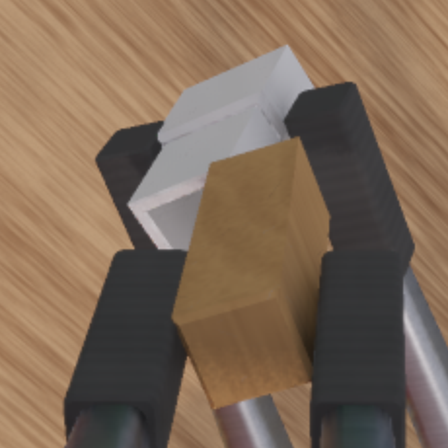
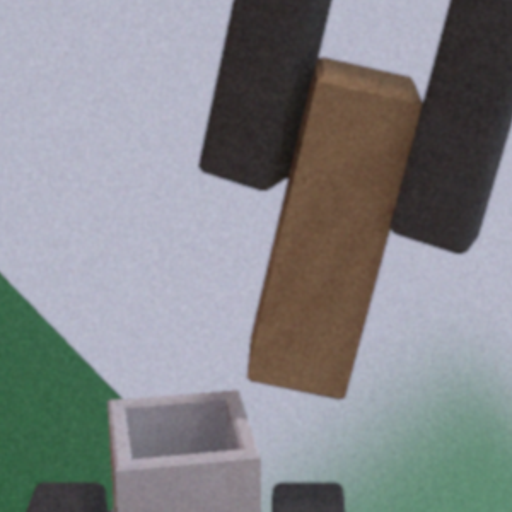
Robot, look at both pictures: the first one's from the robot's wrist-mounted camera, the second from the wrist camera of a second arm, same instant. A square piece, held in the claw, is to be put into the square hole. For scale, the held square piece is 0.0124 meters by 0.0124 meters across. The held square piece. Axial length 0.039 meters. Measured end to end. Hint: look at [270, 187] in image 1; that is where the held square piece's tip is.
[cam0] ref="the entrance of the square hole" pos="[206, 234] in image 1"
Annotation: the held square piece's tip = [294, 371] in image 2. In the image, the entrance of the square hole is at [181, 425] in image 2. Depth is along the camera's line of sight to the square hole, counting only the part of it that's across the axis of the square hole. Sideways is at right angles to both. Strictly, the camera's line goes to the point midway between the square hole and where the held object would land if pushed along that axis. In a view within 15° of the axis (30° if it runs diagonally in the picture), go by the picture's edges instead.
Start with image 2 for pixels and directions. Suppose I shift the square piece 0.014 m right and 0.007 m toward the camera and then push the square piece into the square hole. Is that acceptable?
No. That move goes the wrong way. Swing the square piece's tail end 12.6 degrees left, pivoting on its leading end. Turn it 11.0 degrees counterclockwise, as seen from its tail end. Move the square piece 0.014 m left and 0.007 m toward the camera. Then slide it straight in.
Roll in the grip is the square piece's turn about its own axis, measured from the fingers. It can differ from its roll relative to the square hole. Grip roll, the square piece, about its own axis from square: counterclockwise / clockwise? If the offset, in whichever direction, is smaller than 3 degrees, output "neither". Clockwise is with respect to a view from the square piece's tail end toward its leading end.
counterclockwise
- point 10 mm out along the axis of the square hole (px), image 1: [184, 276]
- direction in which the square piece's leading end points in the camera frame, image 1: [0.00, -0.38, 0.93]
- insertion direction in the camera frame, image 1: [0.20, -0.47, 0.86]
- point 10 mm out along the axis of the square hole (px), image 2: [178, 352]
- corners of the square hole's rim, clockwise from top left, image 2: [124, 405], [226, 396], [241, 447], [131, 457]
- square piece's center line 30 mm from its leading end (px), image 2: [351, 148]
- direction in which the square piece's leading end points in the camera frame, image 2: [-0.22, 0.92, 0.33]
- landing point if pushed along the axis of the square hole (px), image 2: [294, 397]
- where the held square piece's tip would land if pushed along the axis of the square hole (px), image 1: [277, 172]
